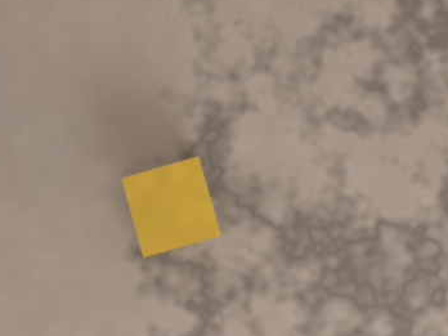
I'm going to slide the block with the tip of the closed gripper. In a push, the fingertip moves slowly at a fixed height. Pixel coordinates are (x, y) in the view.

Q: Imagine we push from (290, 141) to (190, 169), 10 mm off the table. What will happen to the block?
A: It slides, and turns counterclockwise by about 5° (seen from above).
